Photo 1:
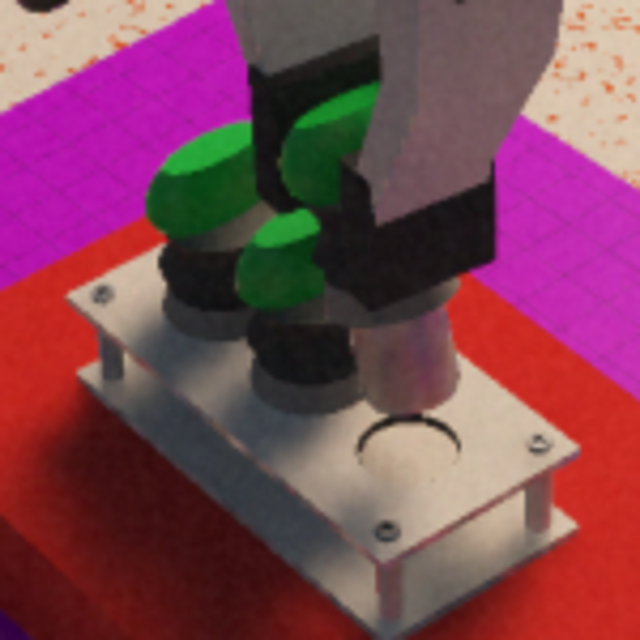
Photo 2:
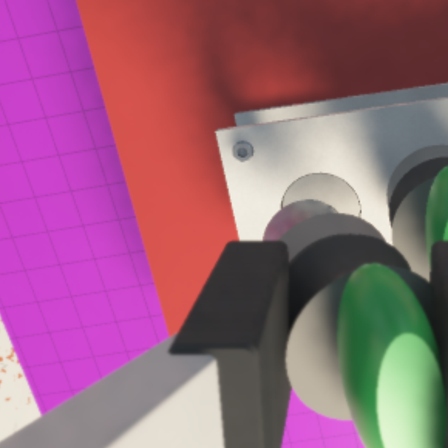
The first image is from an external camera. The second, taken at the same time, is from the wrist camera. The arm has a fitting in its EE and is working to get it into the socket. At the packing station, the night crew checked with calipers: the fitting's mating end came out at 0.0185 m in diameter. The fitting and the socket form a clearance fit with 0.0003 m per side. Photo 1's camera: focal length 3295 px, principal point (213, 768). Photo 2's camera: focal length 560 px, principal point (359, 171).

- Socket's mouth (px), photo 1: (408, 448)
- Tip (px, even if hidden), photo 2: (303, 236)
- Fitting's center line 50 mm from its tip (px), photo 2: (389, 374)
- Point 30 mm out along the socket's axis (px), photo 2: (310, 267)
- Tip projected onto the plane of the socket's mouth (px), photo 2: (309, 211)
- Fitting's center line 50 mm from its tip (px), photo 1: (357, 144)
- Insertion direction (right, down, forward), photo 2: [0.00, -0.29, 0.96]
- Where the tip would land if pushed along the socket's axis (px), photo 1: (415, 457)
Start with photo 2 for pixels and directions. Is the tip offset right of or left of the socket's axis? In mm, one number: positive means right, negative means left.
-2.8
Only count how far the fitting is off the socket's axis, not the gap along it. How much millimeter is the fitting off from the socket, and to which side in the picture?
2.8 mm to the left
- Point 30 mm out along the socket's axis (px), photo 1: (404, 326)
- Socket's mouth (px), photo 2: (320, 211)
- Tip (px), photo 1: (413, 395)
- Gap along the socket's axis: 15.3 mm
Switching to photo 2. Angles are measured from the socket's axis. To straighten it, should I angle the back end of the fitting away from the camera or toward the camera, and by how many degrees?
Away from the camera, 5 degrees
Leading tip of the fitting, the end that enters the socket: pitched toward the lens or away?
Away
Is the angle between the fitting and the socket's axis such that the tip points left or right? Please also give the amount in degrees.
Left, 18°
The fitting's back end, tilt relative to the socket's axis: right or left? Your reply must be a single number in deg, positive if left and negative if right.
-18
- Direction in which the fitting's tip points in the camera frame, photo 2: [-0.32, -0.27, 0.91]
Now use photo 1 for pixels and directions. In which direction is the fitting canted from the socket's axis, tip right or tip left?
Right
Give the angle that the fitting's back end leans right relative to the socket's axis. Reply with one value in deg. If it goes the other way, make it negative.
-10
